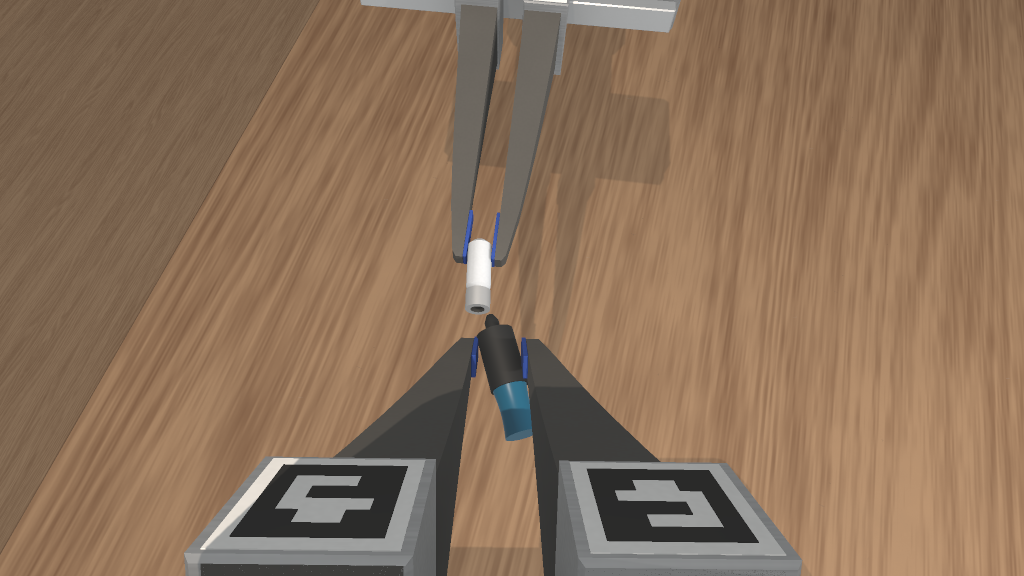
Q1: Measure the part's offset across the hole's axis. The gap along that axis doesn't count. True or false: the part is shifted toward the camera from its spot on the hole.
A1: True

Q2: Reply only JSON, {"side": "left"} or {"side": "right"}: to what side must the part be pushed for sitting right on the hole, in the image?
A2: {"side": "left"}

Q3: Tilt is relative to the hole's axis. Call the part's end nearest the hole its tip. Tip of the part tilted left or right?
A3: Left

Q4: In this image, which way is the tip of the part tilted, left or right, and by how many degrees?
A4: Left, 15.6 degrees

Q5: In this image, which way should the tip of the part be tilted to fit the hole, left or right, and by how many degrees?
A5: Right, 15.6 degrees
